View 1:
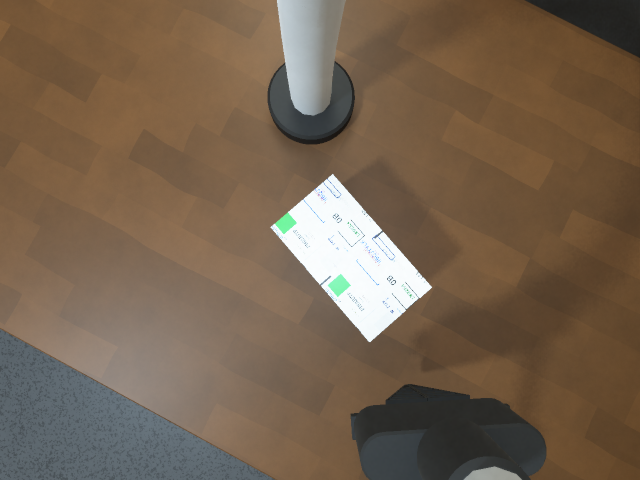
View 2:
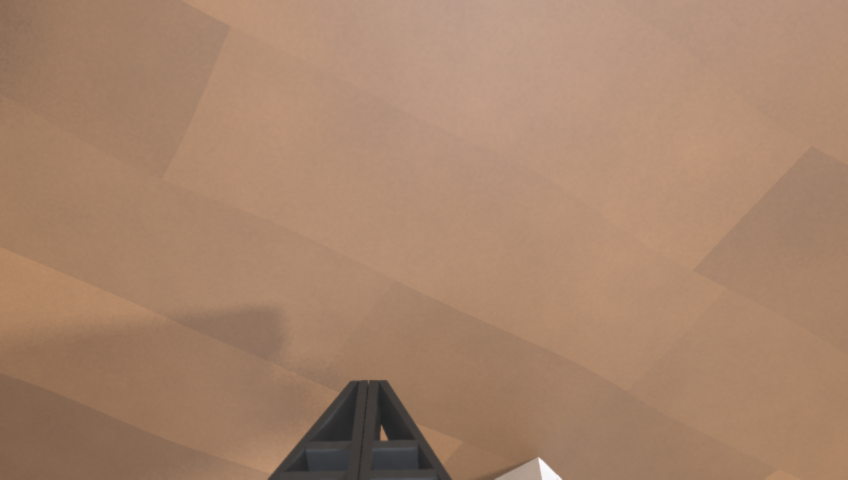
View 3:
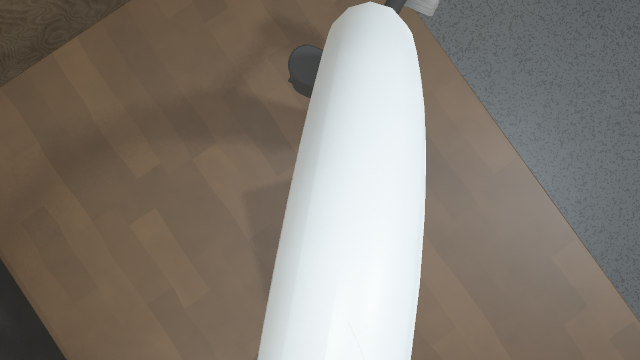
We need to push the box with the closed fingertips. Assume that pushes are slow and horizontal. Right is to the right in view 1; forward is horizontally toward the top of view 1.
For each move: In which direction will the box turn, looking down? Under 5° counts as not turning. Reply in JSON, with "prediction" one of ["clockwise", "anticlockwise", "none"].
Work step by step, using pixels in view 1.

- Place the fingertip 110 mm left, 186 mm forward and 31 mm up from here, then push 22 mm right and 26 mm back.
Center of mass: [347, 257]
Path: [289, 187] to [314, 216]
The line of the push goes through the center of mass.
That leaves almost no lever to turn it.
Answer: {"prediction": "none"}
